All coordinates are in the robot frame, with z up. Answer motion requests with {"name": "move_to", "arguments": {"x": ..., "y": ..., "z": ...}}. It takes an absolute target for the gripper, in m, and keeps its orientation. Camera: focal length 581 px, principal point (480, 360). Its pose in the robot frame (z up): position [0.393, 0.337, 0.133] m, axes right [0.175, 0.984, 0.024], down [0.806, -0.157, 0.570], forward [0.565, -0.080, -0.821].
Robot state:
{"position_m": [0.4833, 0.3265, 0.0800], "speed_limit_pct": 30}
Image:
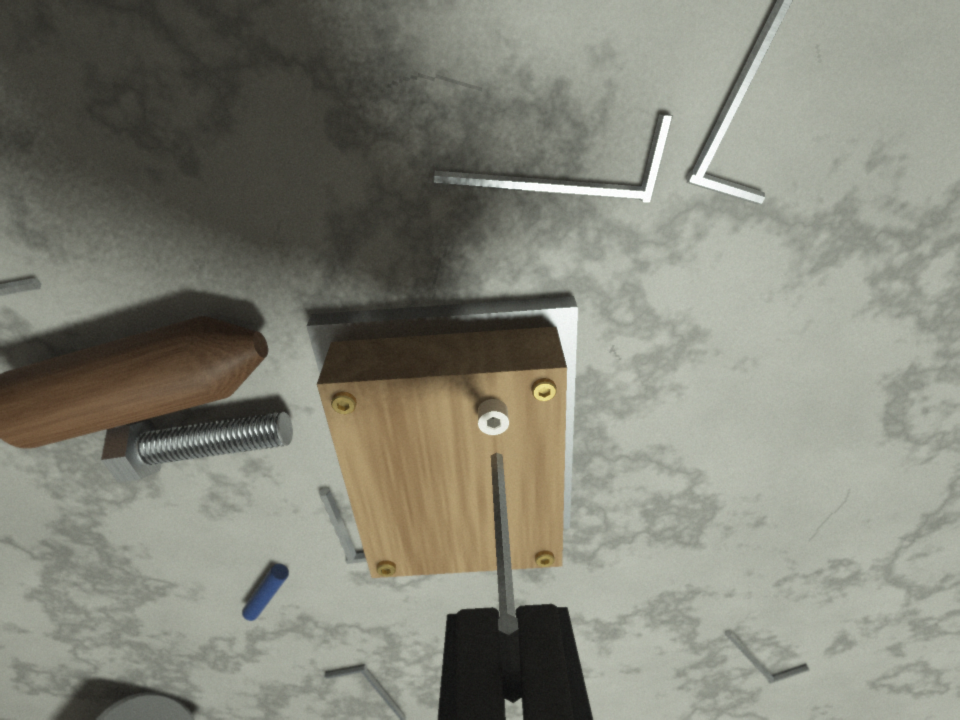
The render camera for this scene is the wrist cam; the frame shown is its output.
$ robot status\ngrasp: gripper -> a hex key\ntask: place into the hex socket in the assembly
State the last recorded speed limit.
30%

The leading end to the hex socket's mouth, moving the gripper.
{"name": "move_to", "arguments": {"x": 0.4834, "y": 0.3263, "z": 0.0687}}

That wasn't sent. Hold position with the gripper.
{"name": "move_to", "arguments": {"x": 0.4833, "y": 0.3265, "z": 0.0800}}
